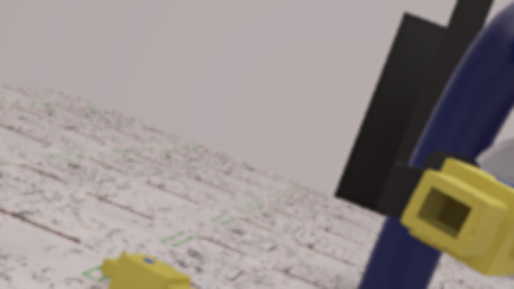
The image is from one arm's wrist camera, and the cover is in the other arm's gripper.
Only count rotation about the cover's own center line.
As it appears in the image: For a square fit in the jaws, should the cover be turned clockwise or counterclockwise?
counterclockwise
